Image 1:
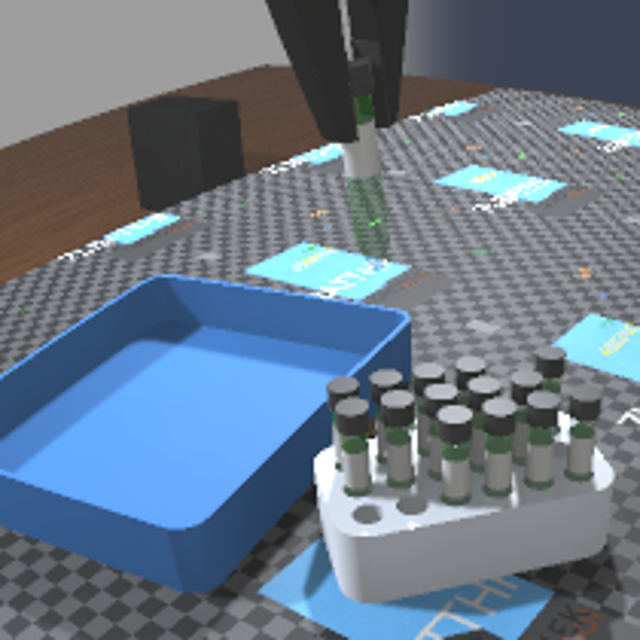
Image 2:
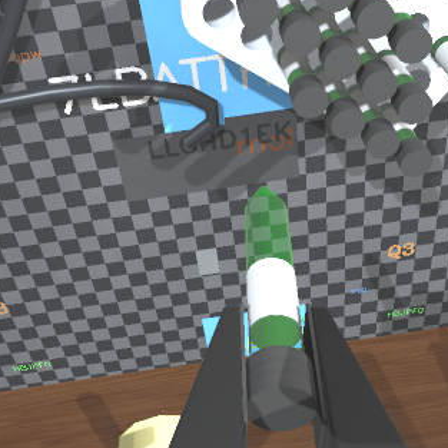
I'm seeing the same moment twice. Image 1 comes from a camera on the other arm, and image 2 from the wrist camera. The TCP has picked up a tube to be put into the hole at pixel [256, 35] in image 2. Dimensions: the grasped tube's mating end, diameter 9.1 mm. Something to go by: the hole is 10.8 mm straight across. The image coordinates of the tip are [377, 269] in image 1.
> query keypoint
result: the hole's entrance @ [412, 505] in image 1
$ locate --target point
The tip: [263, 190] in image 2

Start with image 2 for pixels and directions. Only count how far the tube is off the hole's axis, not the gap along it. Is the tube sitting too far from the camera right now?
No
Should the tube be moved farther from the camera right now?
Yes
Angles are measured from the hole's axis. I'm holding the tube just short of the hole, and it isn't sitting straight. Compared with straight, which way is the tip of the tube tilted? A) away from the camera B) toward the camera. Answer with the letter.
A
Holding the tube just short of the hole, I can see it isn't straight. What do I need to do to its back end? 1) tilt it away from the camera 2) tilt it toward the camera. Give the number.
1
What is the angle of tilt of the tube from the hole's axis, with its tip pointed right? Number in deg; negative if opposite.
5
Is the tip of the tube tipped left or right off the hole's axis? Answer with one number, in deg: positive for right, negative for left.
5
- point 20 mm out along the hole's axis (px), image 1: [410, 455]
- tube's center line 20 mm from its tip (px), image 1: [367, 202]
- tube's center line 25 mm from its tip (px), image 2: [269, 263]
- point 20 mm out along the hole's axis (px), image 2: [265, 61]
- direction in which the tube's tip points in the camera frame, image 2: [0.00, -0.59, 0.81]
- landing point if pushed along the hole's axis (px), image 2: [227, 34]
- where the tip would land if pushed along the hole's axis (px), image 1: [391, 519]
